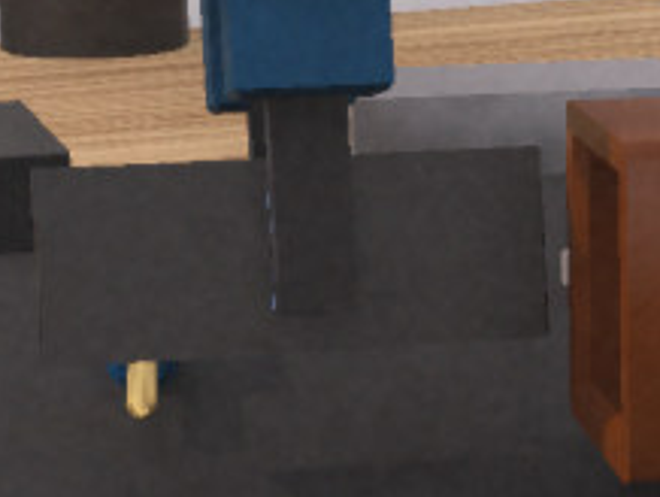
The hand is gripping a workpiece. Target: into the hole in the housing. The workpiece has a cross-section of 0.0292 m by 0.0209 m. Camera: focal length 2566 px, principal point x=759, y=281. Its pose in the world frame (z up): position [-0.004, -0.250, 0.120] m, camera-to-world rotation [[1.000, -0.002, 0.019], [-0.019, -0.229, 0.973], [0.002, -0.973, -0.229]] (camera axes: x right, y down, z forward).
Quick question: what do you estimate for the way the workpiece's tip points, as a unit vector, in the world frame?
[0.98, 0.21, 0.01]

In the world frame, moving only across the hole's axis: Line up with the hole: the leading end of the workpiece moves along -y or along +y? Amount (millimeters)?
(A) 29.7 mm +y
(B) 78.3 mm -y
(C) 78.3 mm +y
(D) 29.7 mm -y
D

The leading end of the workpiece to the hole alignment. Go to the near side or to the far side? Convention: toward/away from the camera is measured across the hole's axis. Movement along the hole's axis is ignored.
Near side

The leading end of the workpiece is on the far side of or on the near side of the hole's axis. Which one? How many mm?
Far side, 29.9 mm

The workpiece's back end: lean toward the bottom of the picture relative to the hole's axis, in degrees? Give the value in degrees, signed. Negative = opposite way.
0

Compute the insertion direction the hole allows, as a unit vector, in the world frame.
[0.97, 0.26, 0.00]

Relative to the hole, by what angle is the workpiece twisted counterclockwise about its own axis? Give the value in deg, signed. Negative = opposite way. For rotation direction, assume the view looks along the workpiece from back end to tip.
12

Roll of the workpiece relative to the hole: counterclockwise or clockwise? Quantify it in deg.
Counterclockwise, 12 degrees

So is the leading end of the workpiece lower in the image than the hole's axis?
No

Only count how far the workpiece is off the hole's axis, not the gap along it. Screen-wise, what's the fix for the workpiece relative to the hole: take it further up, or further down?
Take it further down on the screen.

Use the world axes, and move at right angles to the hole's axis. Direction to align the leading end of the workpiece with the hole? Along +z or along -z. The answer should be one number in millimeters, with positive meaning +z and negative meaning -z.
-0.5

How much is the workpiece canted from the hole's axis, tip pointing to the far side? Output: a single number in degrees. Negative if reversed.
-3

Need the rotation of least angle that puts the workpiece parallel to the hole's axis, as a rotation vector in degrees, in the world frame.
[0, 0, 3]

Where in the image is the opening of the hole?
x=596, y=286

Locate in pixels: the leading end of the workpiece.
x=535, y=240

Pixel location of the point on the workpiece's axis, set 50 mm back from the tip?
x=208, y=258

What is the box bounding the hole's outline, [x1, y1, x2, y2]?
[574, 148, 618, 431]

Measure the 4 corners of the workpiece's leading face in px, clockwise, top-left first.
x=522, y=151, x=539, y=148, x=549, y=334, x=531, y=328

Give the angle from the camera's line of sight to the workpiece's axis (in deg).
82 degrees

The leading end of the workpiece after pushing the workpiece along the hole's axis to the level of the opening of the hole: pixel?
x=554, y=239

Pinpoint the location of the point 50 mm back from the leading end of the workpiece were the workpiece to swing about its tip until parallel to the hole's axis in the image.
x=209, y=259

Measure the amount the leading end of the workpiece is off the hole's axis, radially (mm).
30.8 mm
